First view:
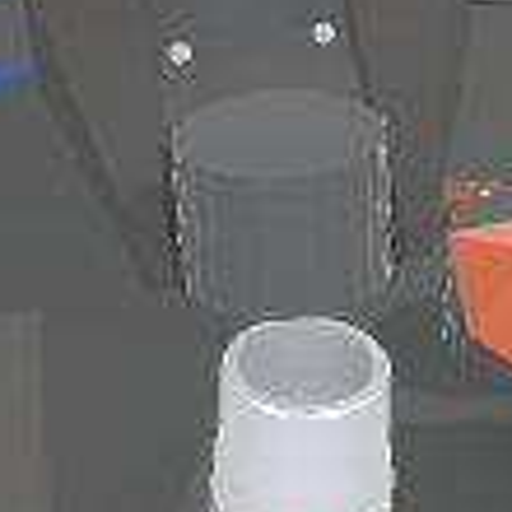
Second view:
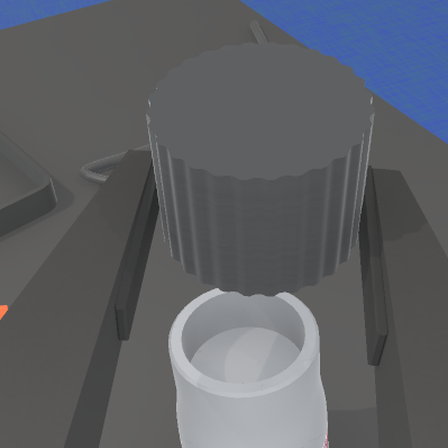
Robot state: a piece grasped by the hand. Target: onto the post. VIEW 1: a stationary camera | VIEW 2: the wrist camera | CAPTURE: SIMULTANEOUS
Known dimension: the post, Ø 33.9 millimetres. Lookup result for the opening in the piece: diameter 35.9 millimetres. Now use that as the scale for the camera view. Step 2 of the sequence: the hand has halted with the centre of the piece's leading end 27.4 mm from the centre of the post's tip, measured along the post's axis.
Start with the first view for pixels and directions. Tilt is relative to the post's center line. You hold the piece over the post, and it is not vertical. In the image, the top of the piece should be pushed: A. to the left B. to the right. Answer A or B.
B
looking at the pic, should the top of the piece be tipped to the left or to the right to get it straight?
right
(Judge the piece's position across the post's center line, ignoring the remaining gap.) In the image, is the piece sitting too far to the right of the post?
No
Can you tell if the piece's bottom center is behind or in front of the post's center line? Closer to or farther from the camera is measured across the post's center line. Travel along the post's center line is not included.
in front
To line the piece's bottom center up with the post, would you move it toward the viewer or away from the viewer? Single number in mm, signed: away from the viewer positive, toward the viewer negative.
7.2
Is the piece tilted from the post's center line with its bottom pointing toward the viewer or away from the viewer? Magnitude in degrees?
toward, 7°
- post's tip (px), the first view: (306, 363)
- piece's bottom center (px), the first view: (286, 270)
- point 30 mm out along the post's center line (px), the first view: (310, 240)
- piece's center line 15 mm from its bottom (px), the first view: (282, 201)
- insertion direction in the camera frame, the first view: [0.02, 0.87, 0.50]
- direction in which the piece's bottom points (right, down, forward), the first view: [0.08, 0.92, 0.39]
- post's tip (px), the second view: (242, 333)
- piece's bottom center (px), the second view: (259, 219)
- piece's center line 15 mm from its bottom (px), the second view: (259, 165)
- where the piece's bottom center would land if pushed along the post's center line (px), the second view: (267, 312)
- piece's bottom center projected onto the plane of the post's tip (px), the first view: (283, 384)
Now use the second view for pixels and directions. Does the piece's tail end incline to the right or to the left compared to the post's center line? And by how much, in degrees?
right, 3°
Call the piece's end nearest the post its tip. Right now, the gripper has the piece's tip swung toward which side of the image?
Left
